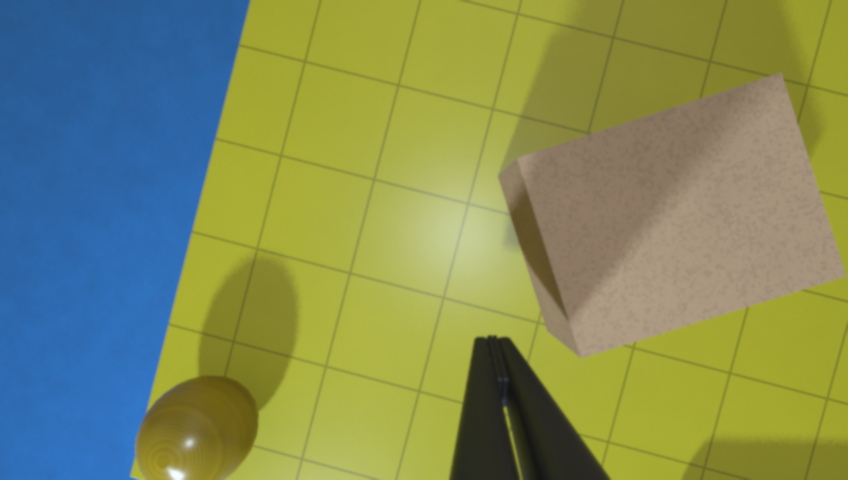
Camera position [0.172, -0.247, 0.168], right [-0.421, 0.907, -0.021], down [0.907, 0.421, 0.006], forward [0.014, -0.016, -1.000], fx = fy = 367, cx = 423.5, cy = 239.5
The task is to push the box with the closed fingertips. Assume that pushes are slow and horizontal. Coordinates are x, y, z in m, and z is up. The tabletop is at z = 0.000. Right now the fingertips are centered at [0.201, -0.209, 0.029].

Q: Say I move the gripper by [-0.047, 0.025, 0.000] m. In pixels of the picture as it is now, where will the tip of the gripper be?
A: [604, 264]

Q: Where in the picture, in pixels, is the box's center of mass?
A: [648, 219]

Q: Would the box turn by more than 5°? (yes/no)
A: no
